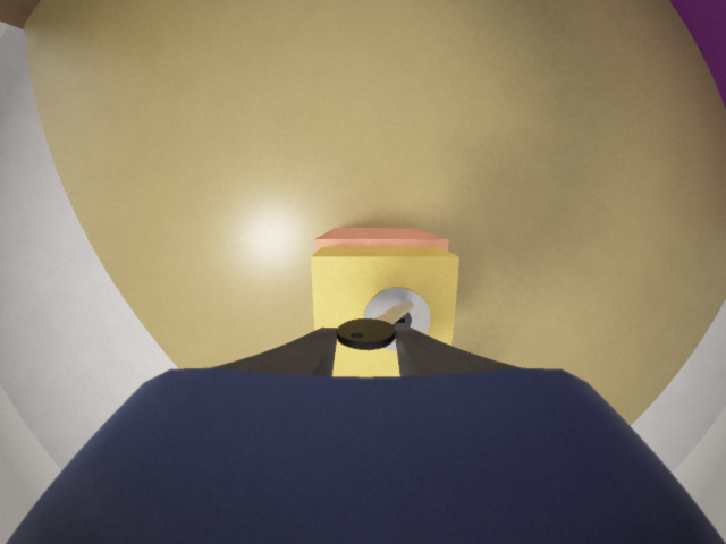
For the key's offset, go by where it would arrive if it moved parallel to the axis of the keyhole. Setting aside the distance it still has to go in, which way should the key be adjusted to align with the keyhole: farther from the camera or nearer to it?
Farther

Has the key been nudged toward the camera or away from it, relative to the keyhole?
Toward it

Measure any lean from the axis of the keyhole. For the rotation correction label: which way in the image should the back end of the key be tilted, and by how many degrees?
Right, 28°

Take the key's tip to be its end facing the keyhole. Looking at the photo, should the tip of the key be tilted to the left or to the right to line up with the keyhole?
To the left.

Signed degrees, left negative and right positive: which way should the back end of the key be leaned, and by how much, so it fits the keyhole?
+28°

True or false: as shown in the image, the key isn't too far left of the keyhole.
True

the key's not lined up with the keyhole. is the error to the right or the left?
to the right

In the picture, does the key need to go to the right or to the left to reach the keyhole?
It needs to go to the left.
